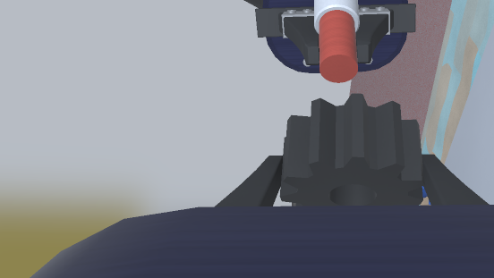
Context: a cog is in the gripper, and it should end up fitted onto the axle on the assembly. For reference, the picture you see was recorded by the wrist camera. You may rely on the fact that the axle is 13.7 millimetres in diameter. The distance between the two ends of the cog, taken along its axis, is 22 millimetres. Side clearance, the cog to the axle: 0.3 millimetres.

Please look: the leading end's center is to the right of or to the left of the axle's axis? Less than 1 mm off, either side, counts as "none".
Right
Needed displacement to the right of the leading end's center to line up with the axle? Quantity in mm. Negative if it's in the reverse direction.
-3
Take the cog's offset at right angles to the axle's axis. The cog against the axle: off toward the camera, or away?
away
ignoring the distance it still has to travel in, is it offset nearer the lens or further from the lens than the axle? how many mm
further from the lens, 1 mm
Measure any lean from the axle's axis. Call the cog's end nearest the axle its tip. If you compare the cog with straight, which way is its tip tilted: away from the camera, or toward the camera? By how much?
Toward the camera, 4 degrees
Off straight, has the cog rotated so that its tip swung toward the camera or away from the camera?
Toward the camera
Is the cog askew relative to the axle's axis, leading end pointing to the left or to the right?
Right
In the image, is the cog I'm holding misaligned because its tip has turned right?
Yes
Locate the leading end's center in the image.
(352, 136)
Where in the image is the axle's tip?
(338, 69)
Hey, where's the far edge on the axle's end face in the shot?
(339, 82)
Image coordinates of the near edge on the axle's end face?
(337, 54)
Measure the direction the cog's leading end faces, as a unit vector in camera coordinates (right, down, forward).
[-0.01, -0.85, 0.53]
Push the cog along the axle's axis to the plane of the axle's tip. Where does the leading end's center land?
(348, 70)
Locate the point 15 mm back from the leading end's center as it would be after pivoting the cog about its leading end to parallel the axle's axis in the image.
(354, 175)
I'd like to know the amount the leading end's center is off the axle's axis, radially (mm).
3
